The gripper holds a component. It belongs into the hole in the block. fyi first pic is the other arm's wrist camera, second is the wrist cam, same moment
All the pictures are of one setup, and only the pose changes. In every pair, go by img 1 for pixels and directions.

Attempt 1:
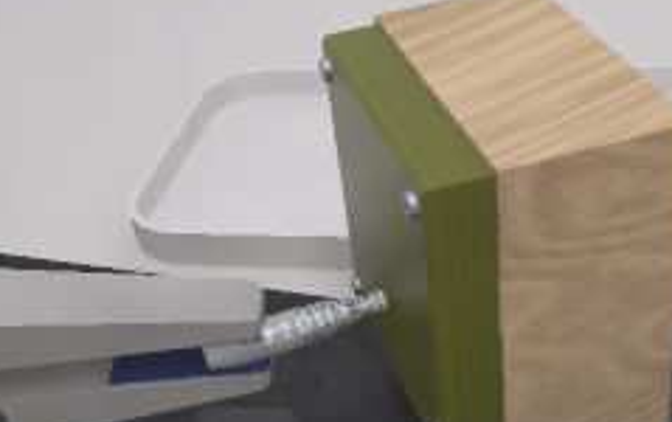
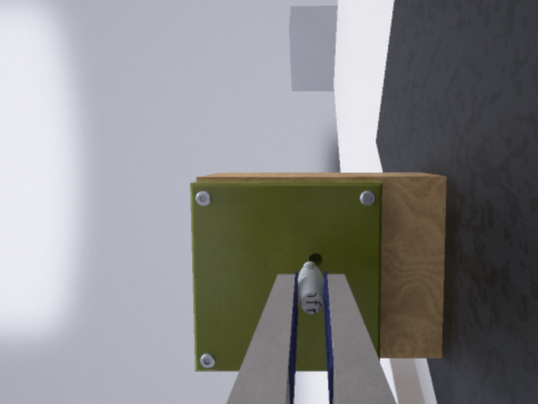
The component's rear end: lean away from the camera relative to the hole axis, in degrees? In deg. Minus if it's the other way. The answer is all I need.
-3
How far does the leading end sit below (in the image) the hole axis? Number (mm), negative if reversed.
-3.1
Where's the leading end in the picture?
[383, 299]

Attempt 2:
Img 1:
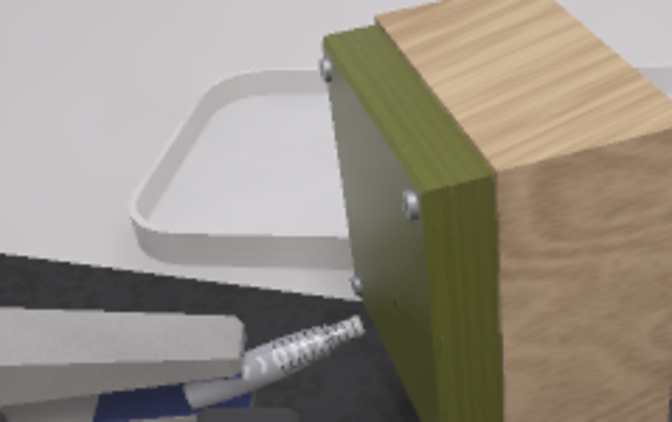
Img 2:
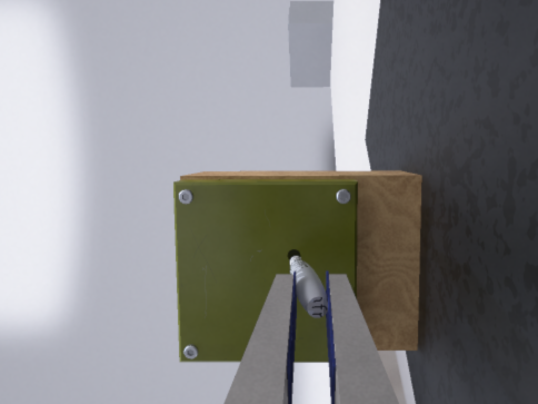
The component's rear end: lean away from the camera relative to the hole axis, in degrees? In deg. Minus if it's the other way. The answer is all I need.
+7
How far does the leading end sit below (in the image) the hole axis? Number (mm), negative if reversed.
+0.9
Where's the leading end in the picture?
[361, 324]
